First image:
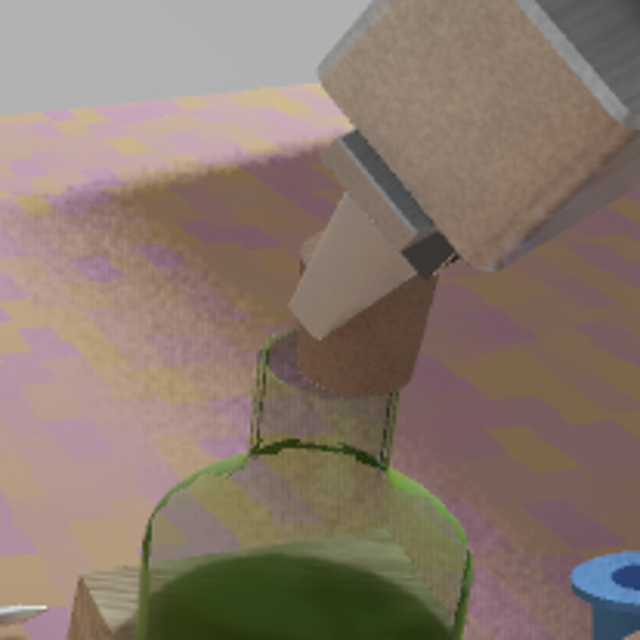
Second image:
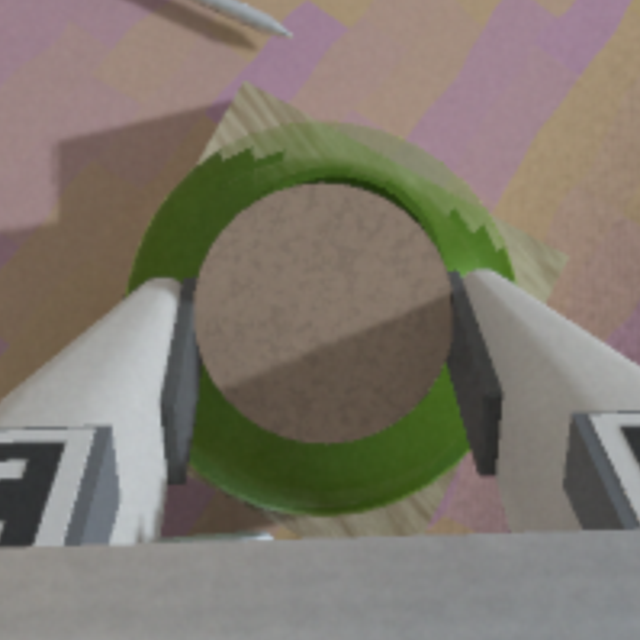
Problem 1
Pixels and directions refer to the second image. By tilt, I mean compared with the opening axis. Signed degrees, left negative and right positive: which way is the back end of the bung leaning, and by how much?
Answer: +2°
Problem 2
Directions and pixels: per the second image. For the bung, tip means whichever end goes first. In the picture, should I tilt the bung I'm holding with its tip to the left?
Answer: No
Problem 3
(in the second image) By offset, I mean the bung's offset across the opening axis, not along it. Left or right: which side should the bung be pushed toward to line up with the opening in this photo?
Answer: right
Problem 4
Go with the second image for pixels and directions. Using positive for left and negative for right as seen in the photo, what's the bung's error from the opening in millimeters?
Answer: +3.3 mm
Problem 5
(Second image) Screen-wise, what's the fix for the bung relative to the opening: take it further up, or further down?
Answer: Take it further up on the screen.
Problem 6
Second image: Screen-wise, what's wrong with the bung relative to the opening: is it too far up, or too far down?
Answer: It's too far down on the screen.
